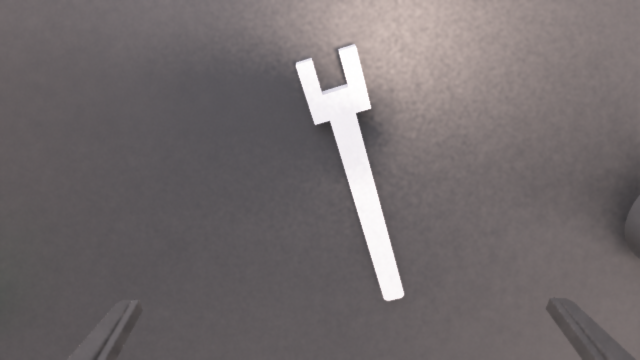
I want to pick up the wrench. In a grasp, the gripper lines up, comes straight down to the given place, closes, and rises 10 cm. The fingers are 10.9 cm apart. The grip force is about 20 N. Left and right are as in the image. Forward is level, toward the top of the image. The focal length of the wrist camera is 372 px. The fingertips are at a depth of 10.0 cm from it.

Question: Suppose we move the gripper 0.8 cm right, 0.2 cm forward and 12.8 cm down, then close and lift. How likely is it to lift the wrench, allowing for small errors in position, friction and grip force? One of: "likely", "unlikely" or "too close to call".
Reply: too close to call

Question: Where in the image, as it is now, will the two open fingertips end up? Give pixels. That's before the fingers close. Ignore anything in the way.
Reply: (249, 134) and (439, 134)

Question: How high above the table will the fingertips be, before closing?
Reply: 0.6 cm

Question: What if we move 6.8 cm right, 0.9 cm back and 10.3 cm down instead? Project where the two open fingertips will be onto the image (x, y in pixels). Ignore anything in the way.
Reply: (356, 169) and (561, 169)

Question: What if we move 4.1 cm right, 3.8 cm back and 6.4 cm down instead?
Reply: (304, 260) and (535, 259)

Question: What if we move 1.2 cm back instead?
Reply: (150, 335) and (535, 332)

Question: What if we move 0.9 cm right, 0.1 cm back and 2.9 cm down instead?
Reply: (204, 243) and (525, 241)

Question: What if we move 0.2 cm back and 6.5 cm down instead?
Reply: (207, 193) and (461, 192)

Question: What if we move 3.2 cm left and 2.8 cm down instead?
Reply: (82, 240) and (407, 239)
